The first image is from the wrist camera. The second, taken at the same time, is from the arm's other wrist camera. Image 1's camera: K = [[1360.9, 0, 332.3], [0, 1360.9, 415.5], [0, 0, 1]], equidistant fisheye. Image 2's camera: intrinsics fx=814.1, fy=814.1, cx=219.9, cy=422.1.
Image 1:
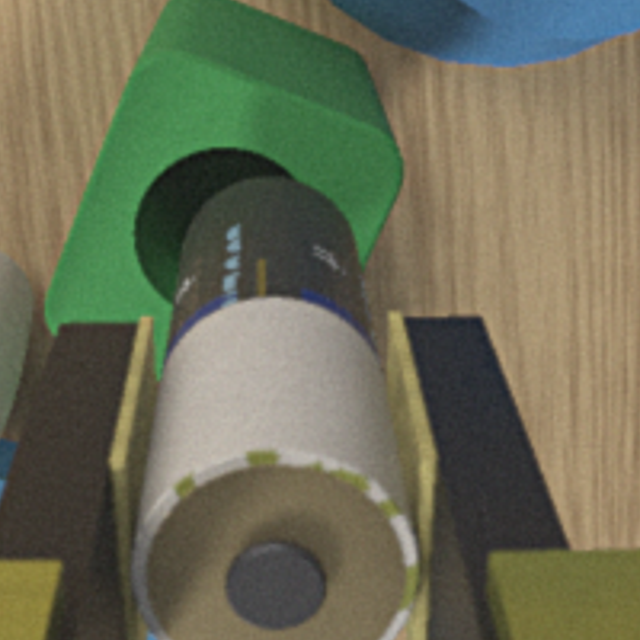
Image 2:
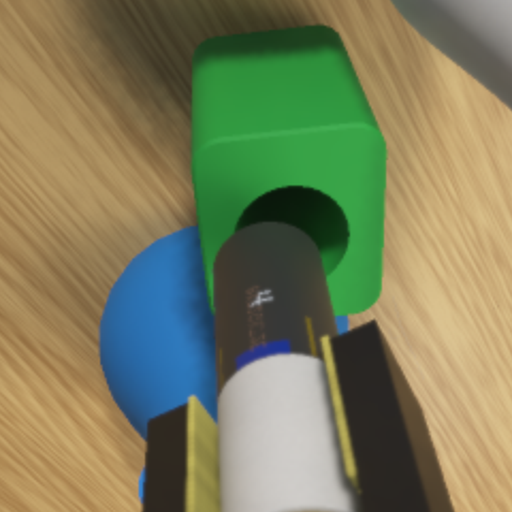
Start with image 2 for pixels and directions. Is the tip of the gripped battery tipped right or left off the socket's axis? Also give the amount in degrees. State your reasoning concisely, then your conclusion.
Tip at [267, 270]
50 mm back along its center line: [290, 452]
If it were straight, that would be at [290, 452]
The difference has a component of 0.0 px left
At about 6.89 px/mm, that's 0.0 / 6.89 = 0.0 mm
Its tail end leans asin(0.0 / 50) = 0° that way
Answer: 0°
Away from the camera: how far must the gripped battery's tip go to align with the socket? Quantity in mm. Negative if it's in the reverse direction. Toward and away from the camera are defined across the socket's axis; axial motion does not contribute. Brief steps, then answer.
Image 2: tip at [267, 270], socket at [291, 240]
Image 1: tip at [270, 260], socket at [225, 236]
Let g be the gap along the axis, d the offset away from image 2's camera, and s the offset to the right in image 2
s ≈ -5.4 mm
In image 2 it looks 4.7 mm out along the axis: 0.5 g + 0.87 d + 0.03 s = 4.7
In image 1 it looks 2.5 mm out along the axis: 0.31 g - 0.93 d - 0.21 s = 2.5
Solving: g = 7.8 mm, d = 1.1 mm
Answer: -1.1
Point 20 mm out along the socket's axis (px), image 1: [220, 292]
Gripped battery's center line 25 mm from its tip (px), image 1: [271, 341]
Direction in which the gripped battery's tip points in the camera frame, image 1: [-0.05, -0.43, 0.90]
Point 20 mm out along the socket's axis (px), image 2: [301, 296]
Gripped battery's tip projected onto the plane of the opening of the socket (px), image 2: [264, 249]
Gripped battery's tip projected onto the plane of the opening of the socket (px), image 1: [269, 240]
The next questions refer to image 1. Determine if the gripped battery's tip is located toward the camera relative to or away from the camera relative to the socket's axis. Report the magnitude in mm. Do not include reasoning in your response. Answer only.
Away, 0.4 mm
